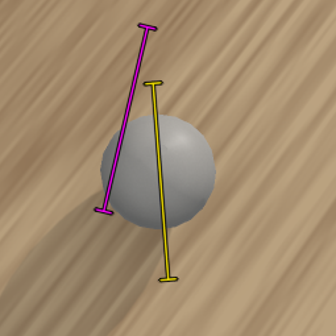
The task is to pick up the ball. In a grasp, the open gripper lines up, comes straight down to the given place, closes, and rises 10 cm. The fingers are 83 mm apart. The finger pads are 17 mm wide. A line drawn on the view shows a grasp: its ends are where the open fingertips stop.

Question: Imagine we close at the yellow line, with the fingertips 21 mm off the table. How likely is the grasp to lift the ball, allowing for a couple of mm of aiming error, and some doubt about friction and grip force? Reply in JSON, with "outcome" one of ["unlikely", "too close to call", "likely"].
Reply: {"outcome": "likely"}
